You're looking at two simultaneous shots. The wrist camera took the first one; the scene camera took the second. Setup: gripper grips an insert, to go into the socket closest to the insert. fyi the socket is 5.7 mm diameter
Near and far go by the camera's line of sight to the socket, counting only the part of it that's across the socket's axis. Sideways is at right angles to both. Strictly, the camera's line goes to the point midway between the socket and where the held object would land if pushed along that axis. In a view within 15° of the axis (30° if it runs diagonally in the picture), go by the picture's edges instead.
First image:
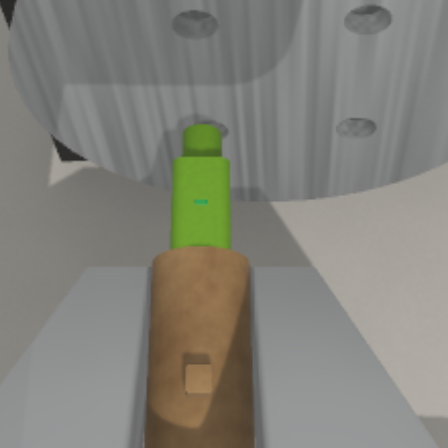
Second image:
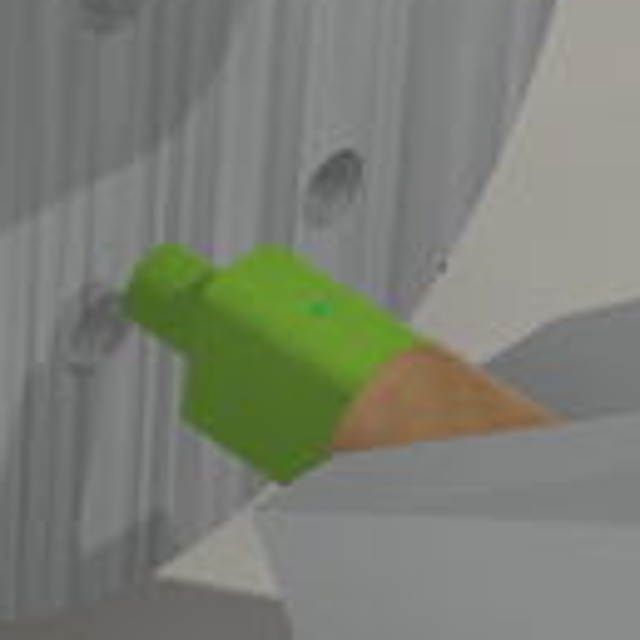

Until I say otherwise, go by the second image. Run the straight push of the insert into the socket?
No. Tilt the insert's rear end 3° toward the camera, pivoting on its tip. Shift the insert 4 mm down in the image and 5 mm away from the camera. Then push it straight in.
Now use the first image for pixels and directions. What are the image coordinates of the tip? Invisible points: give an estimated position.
(201, 133)
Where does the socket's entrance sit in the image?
(208, 131)
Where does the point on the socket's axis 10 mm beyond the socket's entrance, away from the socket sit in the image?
(207, 197)
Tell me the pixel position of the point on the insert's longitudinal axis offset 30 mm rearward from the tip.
(200, 376)
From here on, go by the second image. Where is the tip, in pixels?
(153, 281)
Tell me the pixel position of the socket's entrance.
(101, 335)
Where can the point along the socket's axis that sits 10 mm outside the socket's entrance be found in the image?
(228, 415)
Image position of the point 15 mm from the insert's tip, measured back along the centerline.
(352, 412)
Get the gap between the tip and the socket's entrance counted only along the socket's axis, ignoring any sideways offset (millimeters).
4 mm
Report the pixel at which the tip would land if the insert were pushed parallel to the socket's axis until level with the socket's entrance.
(101, 249)
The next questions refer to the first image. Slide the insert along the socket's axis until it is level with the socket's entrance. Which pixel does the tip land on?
(202, 106)
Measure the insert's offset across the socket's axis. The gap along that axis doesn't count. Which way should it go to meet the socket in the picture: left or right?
Right
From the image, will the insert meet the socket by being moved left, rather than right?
No
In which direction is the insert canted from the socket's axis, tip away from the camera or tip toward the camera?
toward
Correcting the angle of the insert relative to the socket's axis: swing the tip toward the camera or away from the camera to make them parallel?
away
